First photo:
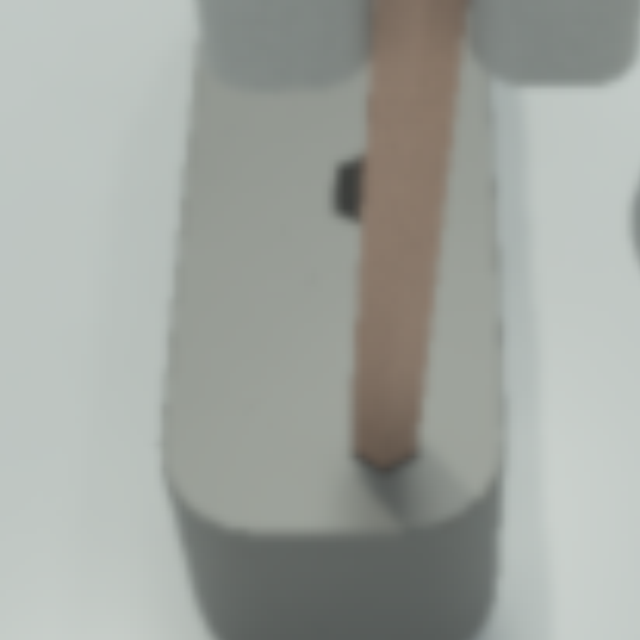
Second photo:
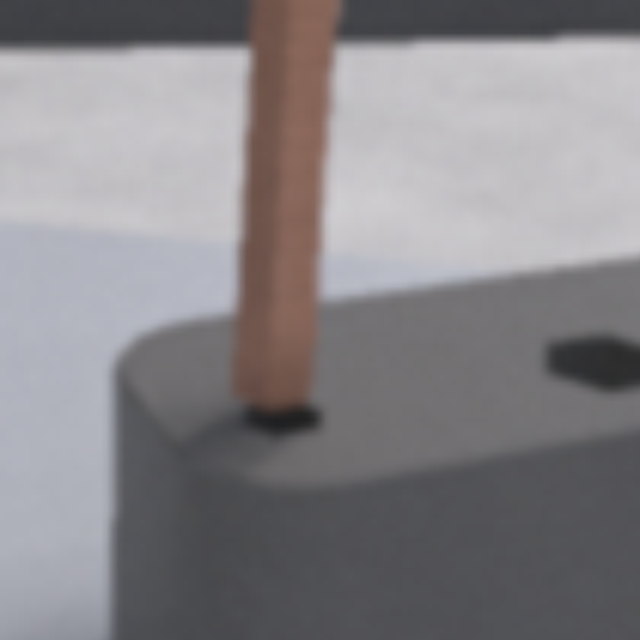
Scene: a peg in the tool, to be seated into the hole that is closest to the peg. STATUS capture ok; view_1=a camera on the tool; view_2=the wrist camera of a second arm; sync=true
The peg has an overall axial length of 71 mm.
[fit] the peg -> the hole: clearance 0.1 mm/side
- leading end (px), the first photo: (383, 435)
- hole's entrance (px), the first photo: (385, 441)
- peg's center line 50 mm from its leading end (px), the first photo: (410, 119)
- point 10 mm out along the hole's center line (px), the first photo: (382, 390)
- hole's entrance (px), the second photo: (281, 417)
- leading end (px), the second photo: (272, 389)
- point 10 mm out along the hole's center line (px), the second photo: (285, 316)
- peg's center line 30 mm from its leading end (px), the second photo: (290, 87)
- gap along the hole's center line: 2.9 mm
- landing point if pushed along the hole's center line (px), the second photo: (271, 418)
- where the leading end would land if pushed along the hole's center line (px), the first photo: (384, 449)
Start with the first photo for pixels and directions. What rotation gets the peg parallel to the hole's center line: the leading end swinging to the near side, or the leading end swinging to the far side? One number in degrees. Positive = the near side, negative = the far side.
0
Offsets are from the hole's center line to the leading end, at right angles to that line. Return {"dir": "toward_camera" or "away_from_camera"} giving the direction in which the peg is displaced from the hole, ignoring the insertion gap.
{"dir": "toward_camera"}
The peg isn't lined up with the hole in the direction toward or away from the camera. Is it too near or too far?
Too near
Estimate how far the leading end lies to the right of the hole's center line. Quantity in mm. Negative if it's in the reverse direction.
-0.1
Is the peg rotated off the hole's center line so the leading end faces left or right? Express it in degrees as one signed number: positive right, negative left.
-4
